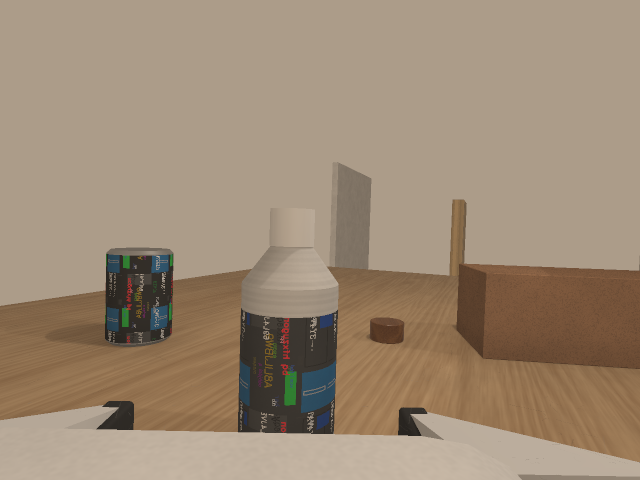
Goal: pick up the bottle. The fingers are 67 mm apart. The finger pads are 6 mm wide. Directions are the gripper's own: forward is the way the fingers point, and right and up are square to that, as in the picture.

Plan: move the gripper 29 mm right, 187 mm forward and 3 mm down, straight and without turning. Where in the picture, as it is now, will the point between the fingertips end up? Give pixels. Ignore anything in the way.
(336, 299)

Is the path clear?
No.

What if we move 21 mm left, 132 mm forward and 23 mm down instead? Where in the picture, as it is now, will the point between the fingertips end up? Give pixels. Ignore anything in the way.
(257, 347)

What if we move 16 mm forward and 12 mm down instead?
(272, 436)

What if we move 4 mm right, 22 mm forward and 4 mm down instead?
(289, 399)

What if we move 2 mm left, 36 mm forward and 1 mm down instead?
(274, 371)

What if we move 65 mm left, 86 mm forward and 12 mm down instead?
(151, 351)

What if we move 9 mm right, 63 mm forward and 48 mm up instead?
(309, 233)

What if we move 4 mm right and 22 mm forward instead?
(287, 386)
